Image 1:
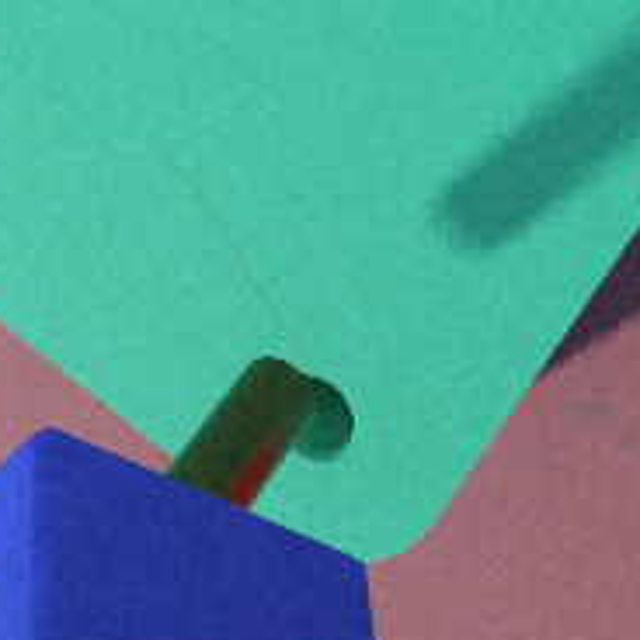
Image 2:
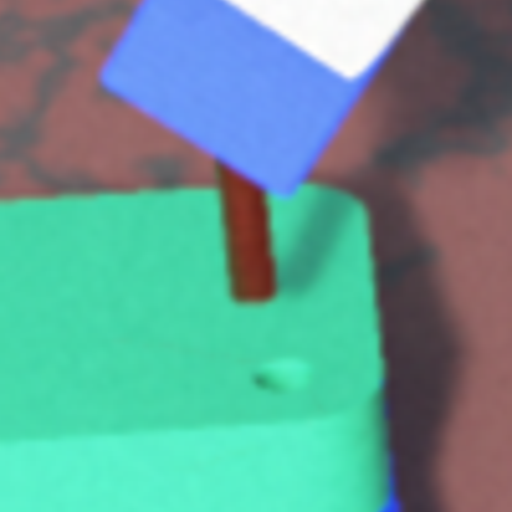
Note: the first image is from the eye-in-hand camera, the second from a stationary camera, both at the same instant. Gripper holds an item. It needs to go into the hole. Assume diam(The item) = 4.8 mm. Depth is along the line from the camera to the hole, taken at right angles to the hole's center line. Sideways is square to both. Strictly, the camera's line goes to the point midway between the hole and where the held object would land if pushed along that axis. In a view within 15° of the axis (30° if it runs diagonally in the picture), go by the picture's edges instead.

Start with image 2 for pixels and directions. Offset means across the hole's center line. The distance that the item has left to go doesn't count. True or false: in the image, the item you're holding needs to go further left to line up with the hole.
False
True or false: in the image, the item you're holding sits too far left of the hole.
True
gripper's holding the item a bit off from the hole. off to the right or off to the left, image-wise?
to the left
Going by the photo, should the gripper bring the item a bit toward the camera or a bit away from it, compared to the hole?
A bit toward the camera, 4.9 mm.
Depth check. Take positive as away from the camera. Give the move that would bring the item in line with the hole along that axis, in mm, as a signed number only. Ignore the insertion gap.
-4.9
